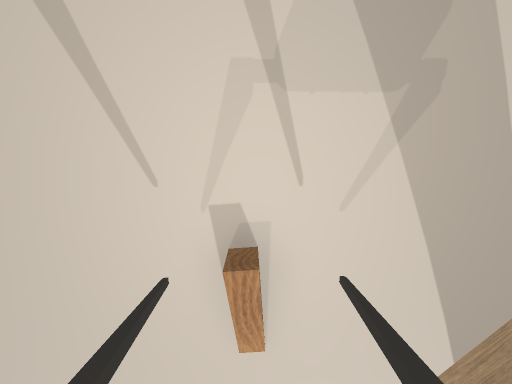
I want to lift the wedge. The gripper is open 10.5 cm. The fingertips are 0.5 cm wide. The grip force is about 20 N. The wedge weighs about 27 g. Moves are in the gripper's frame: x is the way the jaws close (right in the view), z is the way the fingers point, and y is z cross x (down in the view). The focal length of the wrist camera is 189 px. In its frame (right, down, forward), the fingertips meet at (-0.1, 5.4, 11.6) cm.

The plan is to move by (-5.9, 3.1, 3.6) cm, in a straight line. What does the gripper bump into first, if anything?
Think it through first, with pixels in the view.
Path of the gripper's tip: (254, 279) to (183, 284)
Height above the table: 4.2 cm to 0.6 cm
After 6.3 cm, a finger hits the wedge at (260, 296).
Answer: The wedge

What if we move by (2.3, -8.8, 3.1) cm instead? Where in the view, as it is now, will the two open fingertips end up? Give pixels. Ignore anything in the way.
(209, 134) and (365, 134)
